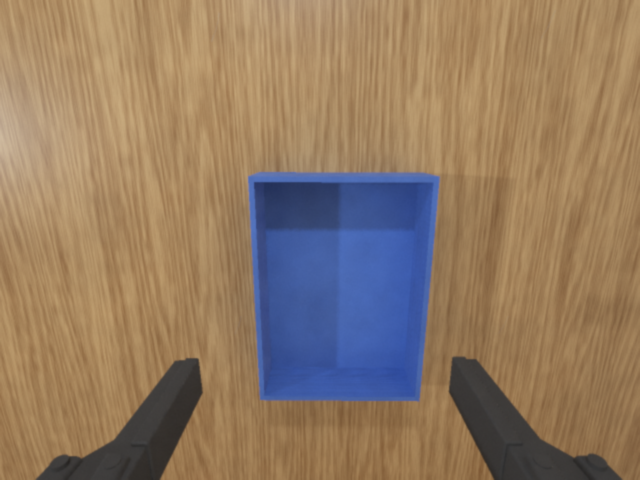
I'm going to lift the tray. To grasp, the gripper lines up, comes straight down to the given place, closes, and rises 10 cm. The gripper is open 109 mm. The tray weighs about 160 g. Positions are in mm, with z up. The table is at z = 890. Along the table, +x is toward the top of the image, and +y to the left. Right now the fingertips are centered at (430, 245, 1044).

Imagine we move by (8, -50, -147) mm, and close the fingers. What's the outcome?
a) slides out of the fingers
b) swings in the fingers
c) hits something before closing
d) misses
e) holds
e

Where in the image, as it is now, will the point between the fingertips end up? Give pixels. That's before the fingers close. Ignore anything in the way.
(382, 255)

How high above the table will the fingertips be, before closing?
7 mm
